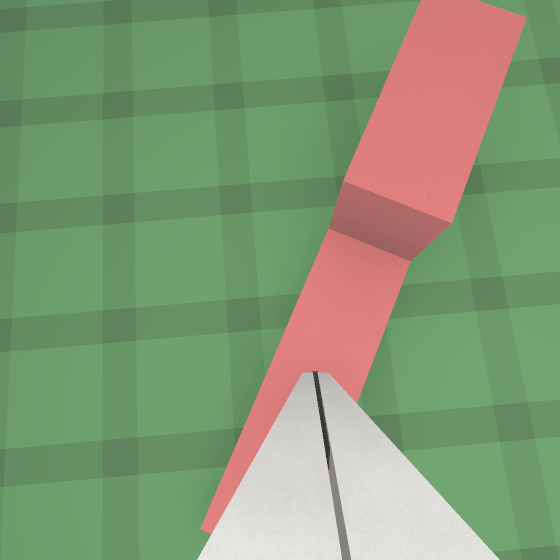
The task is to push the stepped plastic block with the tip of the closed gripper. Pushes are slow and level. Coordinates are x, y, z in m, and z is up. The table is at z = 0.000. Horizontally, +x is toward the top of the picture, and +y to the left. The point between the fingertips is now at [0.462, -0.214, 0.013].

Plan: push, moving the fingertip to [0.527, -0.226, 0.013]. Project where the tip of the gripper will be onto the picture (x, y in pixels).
[346, 183]

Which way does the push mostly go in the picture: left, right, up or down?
up

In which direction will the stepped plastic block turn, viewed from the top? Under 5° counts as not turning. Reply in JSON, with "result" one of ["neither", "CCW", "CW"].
{"result": "CW"}
